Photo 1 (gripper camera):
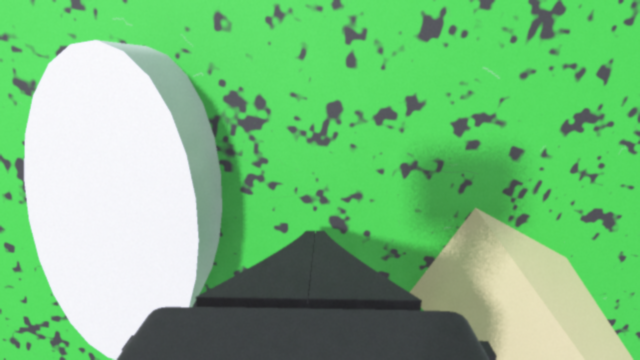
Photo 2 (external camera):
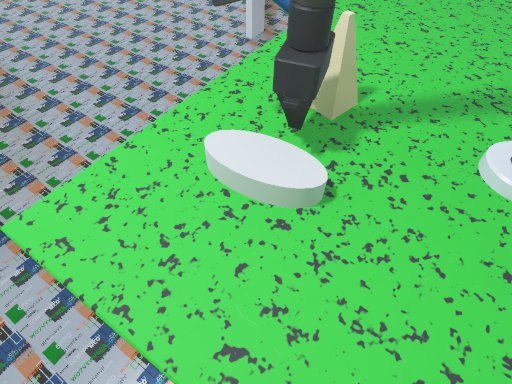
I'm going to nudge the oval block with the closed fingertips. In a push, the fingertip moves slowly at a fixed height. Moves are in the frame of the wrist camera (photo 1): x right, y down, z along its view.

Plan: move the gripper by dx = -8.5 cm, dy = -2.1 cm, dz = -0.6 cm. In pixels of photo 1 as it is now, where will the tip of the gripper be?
(129, 201)

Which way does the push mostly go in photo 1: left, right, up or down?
left

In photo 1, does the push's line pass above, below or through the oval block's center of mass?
Above it

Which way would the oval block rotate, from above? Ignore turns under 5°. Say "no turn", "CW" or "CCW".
CCW

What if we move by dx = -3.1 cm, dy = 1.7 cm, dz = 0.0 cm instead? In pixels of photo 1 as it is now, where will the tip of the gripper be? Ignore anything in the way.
(250, 279)

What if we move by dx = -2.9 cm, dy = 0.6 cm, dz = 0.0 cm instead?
(253, 258)
